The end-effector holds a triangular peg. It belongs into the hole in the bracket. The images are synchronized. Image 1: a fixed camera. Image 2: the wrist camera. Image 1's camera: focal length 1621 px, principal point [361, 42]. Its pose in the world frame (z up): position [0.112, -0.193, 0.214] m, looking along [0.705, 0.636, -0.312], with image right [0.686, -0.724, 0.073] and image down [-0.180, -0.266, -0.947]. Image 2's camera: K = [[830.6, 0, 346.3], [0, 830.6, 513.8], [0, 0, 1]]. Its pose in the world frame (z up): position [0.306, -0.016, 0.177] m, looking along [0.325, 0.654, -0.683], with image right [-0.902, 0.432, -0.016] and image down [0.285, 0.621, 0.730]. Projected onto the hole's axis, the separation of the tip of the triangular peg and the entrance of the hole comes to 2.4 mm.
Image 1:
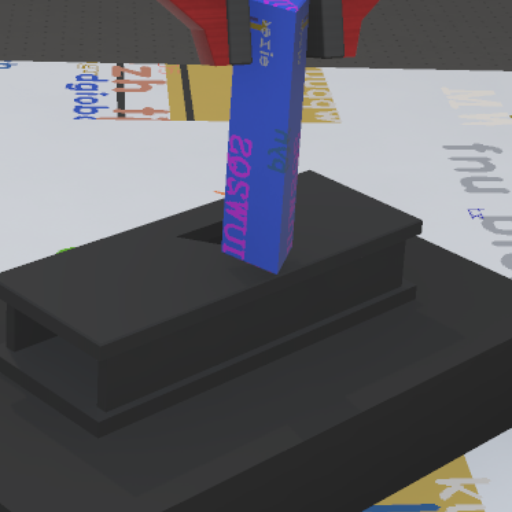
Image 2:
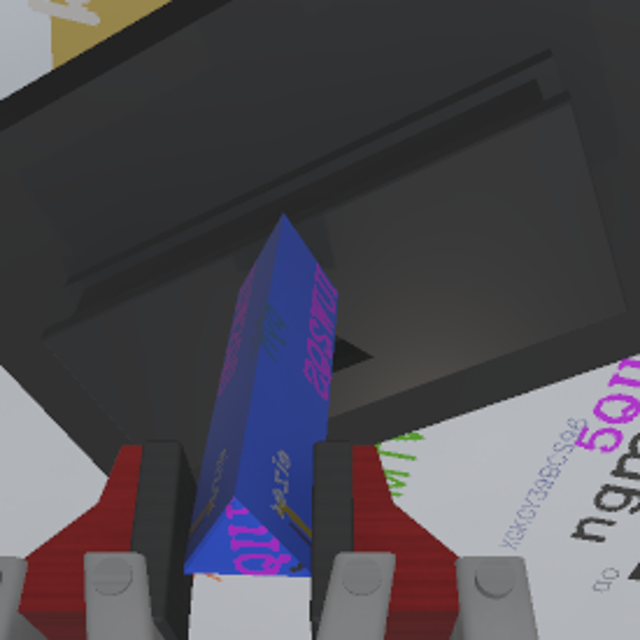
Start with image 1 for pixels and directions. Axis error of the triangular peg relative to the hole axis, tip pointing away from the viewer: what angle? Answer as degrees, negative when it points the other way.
-3
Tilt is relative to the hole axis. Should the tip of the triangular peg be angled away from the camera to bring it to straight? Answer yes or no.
yes
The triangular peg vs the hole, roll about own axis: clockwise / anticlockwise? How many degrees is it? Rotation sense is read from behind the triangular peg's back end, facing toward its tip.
clockwise, 26 degrees
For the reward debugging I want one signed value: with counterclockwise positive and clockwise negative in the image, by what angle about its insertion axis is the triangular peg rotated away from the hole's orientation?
-26°
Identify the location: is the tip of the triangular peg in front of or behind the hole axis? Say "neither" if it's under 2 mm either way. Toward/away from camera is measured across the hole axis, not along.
in front
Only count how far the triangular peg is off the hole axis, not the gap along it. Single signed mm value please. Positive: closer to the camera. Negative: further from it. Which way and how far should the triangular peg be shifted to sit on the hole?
-17
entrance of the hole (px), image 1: [219, 234]
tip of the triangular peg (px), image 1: [263, 259]
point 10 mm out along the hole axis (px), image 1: [221, 195]
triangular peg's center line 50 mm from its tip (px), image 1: [278, 47]
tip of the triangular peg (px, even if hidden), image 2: [287, 265]
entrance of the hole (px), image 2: [318, 353]
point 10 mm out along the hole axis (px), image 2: [316, 386]
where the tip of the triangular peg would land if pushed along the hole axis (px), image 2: [288, 257]
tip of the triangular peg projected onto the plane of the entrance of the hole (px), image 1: [263, 268]
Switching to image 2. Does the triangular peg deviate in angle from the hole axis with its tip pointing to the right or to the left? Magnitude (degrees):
right, 1 degree
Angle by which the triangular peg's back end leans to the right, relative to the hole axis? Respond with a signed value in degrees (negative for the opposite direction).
-1
